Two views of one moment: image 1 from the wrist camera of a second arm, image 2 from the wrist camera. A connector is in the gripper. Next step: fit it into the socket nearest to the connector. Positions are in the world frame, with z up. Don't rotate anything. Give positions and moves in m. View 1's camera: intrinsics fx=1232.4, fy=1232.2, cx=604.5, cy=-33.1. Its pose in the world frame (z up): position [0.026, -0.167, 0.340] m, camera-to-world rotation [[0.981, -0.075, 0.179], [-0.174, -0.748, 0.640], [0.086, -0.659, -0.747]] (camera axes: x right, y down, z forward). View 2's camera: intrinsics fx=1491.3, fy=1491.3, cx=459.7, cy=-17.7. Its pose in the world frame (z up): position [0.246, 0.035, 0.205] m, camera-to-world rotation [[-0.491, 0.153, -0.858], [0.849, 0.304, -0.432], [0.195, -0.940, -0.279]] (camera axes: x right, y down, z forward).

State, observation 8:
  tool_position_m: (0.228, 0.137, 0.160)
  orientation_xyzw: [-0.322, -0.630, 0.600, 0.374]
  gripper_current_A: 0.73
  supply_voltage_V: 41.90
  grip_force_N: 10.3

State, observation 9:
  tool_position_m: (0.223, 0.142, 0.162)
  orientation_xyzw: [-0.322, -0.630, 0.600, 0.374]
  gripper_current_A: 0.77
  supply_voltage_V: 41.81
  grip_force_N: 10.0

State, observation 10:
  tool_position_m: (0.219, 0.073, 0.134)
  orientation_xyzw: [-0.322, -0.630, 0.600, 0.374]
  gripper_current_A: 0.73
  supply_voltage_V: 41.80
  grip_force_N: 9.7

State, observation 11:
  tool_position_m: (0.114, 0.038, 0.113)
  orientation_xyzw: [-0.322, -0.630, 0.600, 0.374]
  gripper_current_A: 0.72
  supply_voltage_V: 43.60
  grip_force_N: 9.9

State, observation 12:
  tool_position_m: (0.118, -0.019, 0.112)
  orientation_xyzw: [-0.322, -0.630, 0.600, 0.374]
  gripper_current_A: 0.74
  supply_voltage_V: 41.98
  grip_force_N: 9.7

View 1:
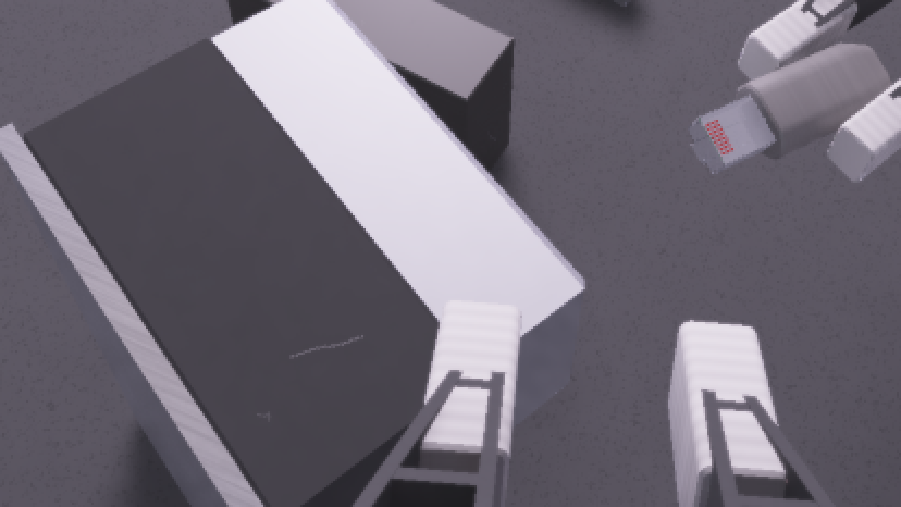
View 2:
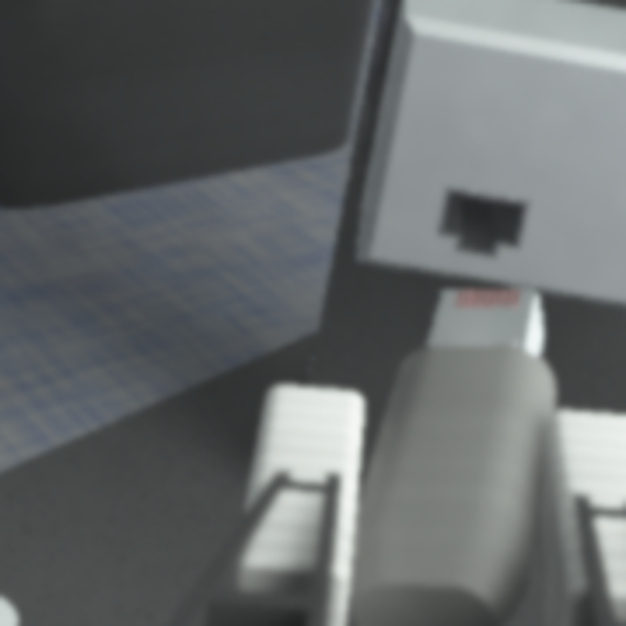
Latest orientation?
[-0.322, -0.630, 0.600, 0.374]
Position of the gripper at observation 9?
(0.223, 0.142, 0.162)
